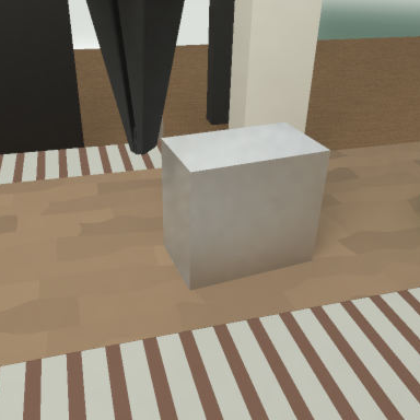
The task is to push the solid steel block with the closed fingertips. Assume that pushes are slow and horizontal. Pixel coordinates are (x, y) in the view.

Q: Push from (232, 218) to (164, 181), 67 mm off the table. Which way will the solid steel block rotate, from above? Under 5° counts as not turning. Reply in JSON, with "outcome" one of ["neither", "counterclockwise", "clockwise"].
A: {"outcome": "clockwise"}

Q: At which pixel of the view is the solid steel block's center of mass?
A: (239, 202)

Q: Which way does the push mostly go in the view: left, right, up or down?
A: left
